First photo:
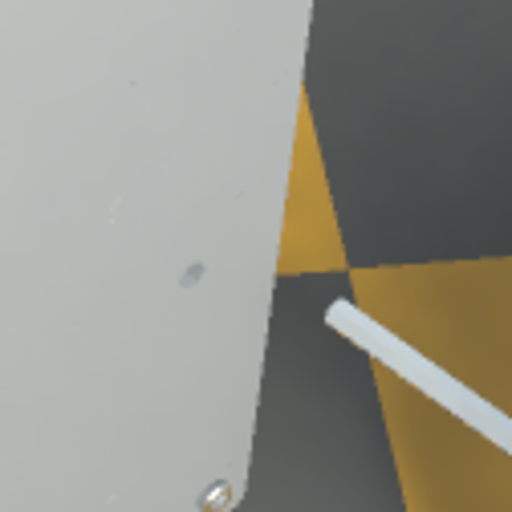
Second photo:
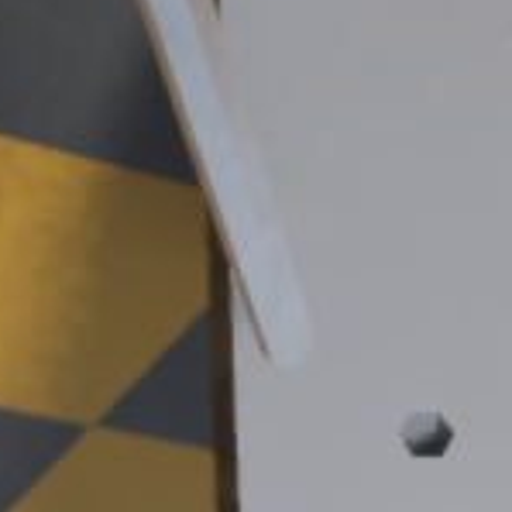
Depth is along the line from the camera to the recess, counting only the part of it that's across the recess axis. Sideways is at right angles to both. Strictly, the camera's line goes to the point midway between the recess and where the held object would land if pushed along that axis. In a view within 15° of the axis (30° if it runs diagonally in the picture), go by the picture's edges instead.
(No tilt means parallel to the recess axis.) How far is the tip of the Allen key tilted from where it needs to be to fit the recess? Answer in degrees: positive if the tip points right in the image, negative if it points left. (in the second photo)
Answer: +10°
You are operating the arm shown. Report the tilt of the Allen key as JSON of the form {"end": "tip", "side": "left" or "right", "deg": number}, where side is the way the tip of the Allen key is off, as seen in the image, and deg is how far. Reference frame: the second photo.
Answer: {"end": "tip", "side": "right", "deg": 10}
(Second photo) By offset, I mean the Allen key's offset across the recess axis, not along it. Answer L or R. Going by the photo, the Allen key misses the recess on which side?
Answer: L
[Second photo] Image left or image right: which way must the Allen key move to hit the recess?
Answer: Image right
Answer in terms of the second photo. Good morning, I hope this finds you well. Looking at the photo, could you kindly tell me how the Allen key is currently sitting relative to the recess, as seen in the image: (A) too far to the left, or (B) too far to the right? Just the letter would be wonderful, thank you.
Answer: A
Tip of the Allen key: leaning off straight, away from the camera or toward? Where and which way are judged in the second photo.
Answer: Away
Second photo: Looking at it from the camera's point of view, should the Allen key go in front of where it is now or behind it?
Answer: behind
